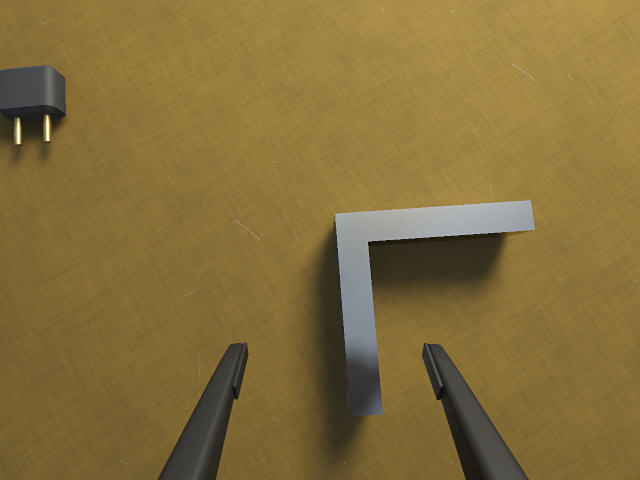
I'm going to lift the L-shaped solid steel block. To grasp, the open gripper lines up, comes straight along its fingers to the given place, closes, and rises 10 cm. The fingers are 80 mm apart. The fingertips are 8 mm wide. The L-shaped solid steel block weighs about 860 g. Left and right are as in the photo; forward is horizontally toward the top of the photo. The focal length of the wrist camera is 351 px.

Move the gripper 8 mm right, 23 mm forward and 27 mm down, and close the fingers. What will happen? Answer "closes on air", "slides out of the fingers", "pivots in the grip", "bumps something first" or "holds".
closes on air

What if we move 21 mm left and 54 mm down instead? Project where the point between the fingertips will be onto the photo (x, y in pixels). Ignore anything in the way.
(297, 332)

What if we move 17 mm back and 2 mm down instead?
(335, 385)

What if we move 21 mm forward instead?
(335, 301)

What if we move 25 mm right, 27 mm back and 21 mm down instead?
(382, 395)

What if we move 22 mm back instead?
(335, 398)

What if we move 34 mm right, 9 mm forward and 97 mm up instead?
(541, 398)

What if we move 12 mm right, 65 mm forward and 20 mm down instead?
(355, 217)

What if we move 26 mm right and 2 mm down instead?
(391, 348)
